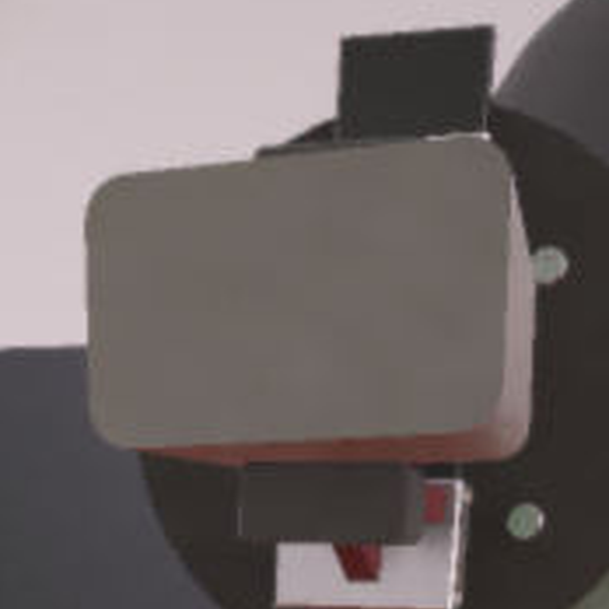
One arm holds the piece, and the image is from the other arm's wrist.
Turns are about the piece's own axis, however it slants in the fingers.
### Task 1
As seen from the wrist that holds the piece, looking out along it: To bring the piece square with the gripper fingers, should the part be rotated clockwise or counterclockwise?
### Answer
counterclockwise
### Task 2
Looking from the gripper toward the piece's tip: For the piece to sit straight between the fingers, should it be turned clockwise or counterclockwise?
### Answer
counterclockwise
